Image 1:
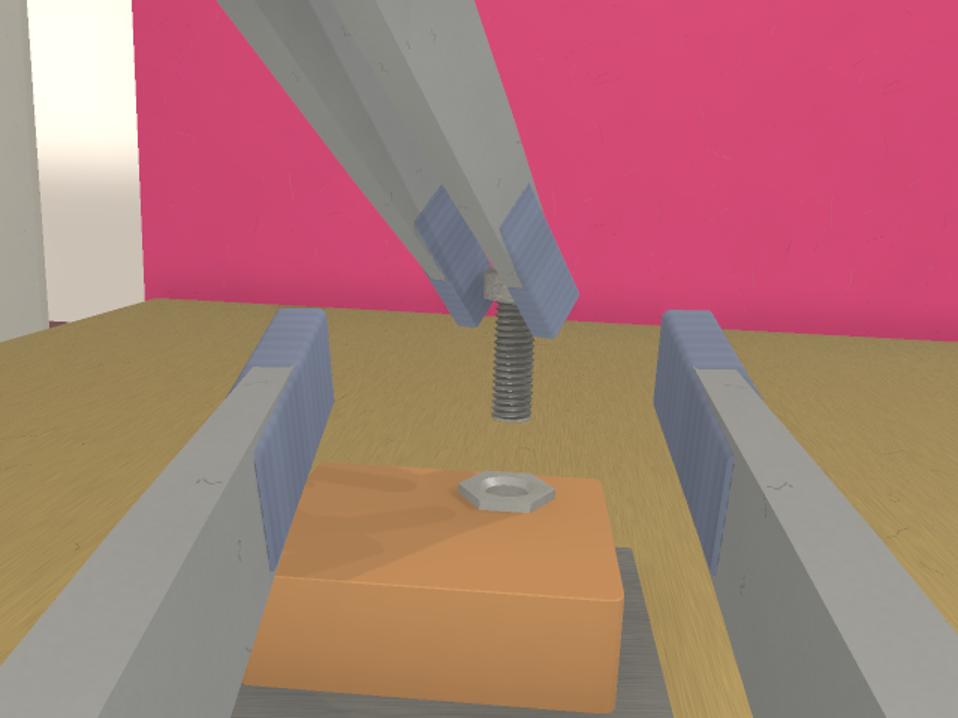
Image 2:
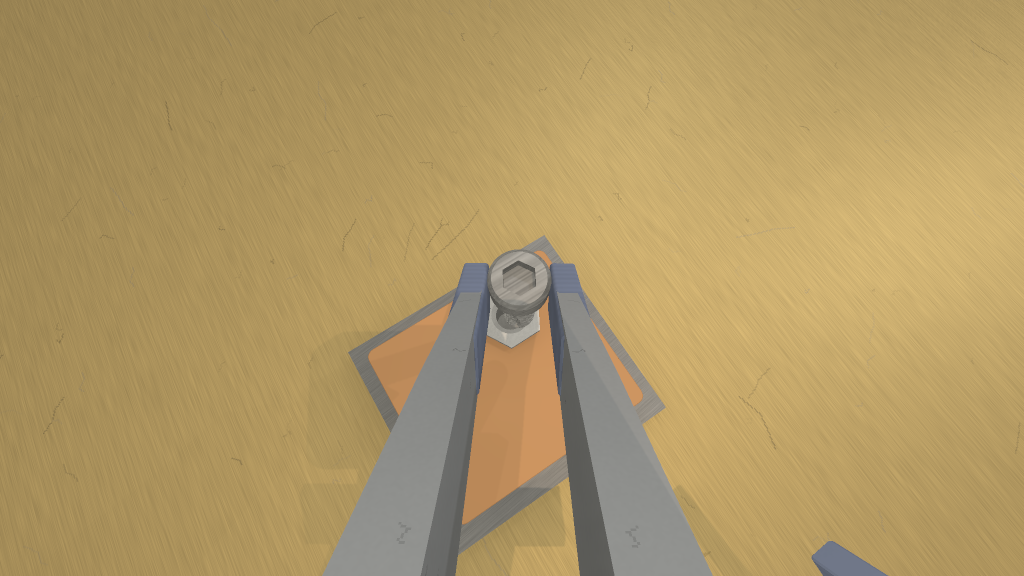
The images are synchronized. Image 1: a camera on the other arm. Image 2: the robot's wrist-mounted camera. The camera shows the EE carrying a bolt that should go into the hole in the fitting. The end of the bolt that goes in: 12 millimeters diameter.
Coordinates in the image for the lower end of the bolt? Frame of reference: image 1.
(511, 417)

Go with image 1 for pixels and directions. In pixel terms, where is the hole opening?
(506, 486)

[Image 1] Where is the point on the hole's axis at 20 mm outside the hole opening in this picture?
(509, 422)

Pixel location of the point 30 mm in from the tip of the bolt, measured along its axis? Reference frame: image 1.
(515, 314)

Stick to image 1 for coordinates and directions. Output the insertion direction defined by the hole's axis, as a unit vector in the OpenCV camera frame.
[-0.04, 0.98, 0.21]

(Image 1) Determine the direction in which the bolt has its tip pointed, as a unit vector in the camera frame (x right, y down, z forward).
[-0.04, 0.98, 0.18]

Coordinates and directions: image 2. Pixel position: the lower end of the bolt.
(519, 313)

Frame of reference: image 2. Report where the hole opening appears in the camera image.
(510, 314)

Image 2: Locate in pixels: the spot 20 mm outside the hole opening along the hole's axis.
(510, 304)

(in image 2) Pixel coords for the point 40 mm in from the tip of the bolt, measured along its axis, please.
(519, 281)

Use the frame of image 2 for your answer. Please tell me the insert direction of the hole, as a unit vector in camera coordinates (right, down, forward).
[-0.01, 0.27, 0.96]

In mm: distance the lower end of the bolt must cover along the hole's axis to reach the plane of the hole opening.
23 mm

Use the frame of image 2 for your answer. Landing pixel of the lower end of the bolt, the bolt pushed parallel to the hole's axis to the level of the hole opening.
(517, 324)

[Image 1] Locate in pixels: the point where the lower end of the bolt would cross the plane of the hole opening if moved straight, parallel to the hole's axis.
(507, 492)

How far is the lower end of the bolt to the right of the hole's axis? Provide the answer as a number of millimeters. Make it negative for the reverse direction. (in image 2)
3

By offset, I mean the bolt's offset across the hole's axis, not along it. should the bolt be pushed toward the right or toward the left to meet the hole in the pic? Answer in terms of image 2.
toward the left

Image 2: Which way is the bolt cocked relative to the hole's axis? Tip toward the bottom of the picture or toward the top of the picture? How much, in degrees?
Down, 1°

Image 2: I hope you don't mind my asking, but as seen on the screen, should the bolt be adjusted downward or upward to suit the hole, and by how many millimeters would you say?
Upward, 4 mm

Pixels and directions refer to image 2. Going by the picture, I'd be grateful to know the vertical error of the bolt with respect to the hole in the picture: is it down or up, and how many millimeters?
Down, 4 mm
